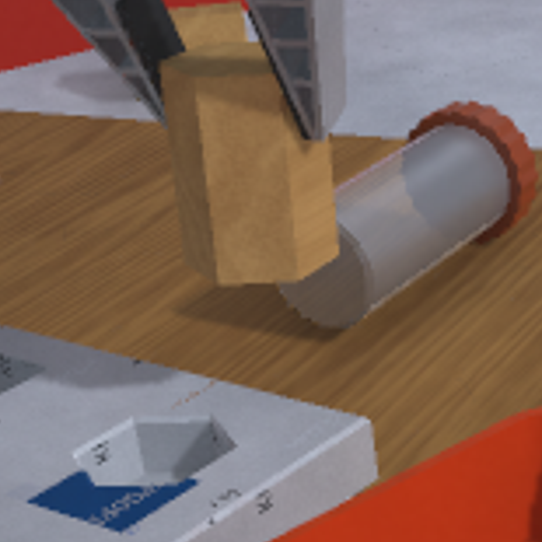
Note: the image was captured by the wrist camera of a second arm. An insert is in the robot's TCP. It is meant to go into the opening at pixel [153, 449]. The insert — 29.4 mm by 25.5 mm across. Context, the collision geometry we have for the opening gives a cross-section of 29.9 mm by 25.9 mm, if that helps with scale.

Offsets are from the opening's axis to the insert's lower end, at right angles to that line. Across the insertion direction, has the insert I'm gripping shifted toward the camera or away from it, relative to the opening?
It has shifted away from the camera.

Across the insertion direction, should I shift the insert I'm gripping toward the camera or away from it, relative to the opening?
I should shift it toward the camera.

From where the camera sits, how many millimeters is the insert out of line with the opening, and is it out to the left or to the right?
26.3 mm, to the right

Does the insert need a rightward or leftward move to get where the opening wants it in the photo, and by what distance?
Leftward, 26.3 mm

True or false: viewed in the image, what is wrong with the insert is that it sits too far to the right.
True

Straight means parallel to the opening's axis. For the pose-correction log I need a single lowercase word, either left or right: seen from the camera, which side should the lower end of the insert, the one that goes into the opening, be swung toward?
right

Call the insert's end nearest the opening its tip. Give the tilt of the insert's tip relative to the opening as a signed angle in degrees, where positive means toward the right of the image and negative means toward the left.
-3°

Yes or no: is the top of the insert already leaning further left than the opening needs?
no

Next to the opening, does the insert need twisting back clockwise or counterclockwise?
clockwise

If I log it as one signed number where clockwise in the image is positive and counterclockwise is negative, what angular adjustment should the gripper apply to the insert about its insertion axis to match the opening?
9°
